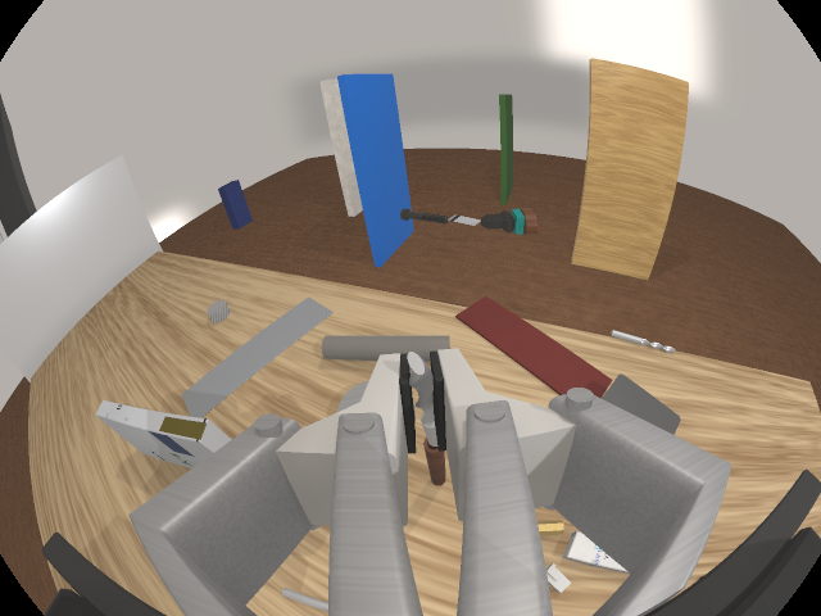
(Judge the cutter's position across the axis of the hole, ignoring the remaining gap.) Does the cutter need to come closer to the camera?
No.
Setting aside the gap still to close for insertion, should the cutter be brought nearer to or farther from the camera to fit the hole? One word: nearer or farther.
farther
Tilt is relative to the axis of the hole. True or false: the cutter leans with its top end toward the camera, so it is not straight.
True
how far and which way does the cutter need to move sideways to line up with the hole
1.0 mm left
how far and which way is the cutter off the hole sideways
1.0 mm right
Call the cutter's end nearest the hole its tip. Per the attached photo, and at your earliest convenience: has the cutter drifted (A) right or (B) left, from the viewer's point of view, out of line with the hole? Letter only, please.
A
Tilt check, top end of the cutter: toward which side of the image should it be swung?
Right
